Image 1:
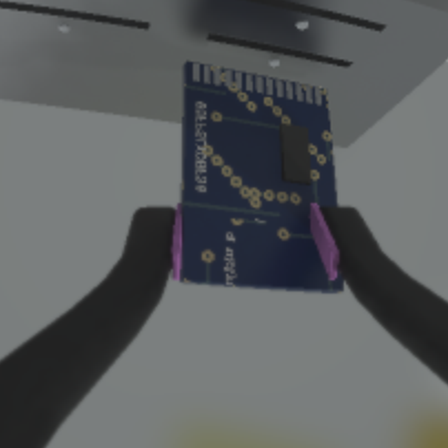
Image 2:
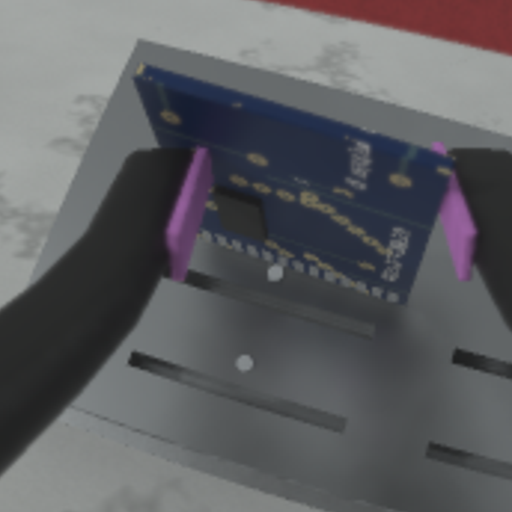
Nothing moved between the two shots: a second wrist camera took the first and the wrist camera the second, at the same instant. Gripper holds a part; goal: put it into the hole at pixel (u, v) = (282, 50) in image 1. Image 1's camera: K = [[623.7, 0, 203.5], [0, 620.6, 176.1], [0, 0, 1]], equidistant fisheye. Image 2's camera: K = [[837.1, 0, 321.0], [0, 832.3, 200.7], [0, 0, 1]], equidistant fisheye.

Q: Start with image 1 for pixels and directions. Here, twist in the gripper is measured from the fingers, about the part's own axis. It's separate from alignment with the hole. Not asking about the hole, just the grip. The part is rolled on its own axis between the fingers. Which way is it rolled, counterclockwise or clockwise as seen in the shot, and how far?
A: Clockwise, 19°
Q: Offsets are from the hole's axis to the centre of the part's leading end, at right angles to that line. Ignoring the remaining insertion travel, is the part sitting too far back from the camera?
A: Yes.
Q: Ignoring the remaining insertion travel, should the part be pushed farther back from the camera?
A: No.
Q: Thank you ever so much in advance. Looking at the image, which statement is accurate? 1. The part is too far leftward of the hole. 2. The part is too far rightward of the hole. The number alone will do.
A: 1
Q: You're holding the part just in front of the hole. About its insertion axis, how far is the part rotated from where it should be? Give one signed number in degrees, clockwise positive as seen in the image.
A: +2°
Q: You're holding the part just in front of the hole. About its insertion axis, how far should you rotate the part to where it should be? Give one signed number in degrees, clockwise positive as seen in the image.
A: -2°
